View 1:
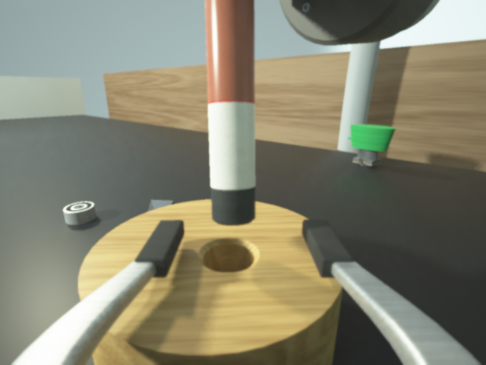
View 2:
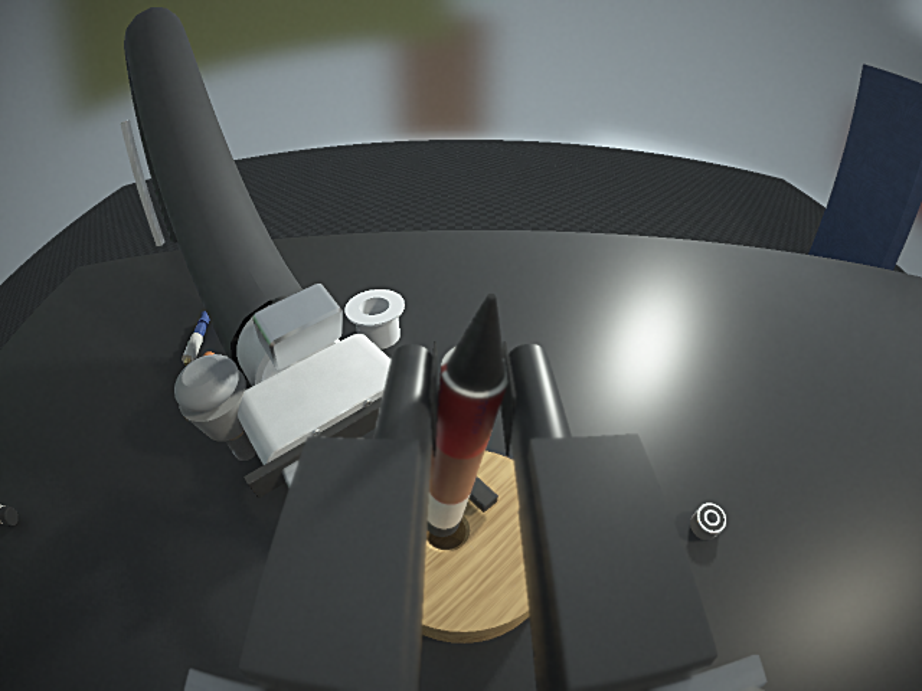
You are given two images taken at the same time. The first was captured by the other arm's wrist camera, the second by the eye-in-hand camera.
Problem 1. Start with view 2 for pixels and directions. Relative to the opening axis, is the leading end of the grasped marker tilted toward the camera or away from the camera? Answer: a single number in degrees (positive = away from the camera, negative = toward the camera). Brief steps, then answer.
Leading end at (441,520)
50 mm back along its center line: (451,475)
If it were straight, that would be at (436,462)
The difference has a component of 13.2 px toward the camera
At about 2.33 px/mm, that's 13.2 / 2.33 = 5.7 mm
Its tail end leans asin(5.7 / 50) = 7° that way, so its leading end points away from the camera
Answer: +7
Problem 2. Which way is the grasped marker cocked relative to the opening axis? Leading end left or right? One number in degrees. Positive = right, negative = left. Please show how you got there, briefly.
Leading end at (441,520)
50 mm back along its center line: (451,475)
If it were straight, that would be at (436,462)
The difference has a component of 14.4 px right
At about 2.79 px/mm, that's 14.4 / 2.79 = 5.2 mm
Its tail end leans asin(5.2 / 50) = 6° that way, so its leading end points left
Answer: -6
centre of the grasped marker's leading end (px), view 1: (233,219)
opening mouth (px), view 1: (228,253)
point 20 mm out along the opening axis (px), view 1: (228,206)
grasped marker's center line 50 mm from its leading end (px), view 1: (231,82)
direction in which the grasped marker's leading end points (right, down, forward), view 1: [0.02, 0.99, 0.16]
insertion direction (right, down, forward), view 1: [0.00, 0.95, 0.31]
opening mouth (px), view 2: (445,529)
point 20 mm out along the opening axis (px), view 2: (443,512)
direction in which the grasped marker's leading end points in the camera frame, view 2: [-0.11, 0.68, 0.73]
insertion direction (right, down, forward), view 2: [0.00, 0.76, 0.66]
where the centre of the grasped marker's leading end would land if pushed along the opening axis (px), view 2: (442,532)
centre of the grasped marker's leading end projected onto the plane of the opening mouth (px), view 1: (233,252)
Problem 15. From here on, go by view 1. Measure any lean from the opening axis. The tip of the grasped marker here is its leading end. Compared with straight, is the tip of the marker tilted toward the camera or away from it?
The tip is tilted 9° toward the camera.
